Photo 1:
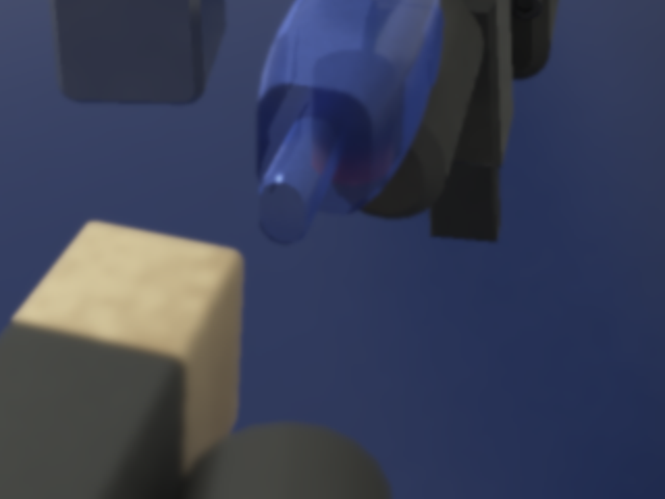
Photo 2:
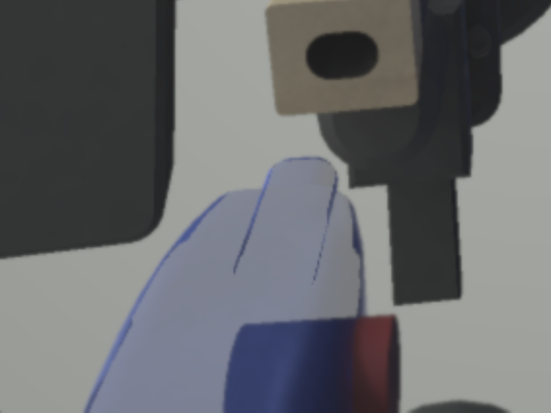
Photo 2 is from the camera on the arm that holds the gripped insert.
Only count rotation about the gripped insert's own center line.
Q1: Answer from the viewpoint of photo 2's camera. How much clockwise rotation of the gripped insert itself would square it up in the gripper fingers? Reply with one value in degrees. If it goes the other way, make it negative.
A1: 5
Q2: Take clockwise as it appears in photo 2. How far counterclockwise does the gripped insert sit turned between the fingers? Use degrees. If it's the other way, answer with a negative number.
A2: 5
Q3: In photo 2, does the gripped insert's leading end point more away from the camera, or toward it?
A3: Away
